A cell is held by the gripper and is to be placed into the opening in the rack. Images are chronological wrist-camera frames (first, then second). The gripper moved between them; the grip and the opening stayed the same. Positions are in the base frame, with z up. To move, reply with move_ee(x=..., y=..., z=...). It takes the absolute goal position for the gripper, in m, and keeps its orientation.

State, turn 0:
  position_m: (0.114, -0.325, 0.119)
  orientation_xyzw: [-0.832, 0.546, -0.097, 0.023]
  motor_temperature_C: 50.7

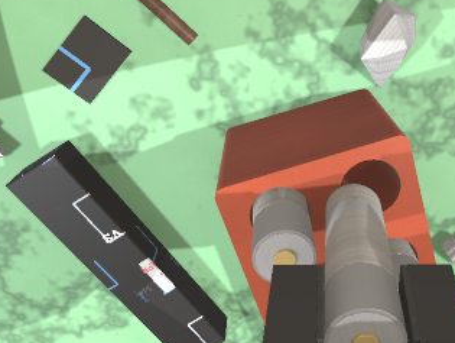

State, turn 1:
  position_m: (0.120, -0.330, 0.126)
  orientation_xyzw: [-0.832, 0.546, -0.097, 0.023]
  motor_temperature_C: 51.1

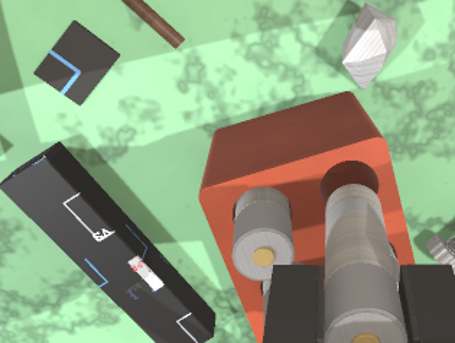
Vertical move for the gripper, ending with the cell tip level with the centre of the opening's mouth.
move_ee(x=0.120, y=-0.330, z=0.118)

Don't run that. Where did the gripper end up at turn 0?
(0.114, -0.325, 0.119)

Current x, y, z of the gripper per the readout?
(0.120, -0.330, 0.126)
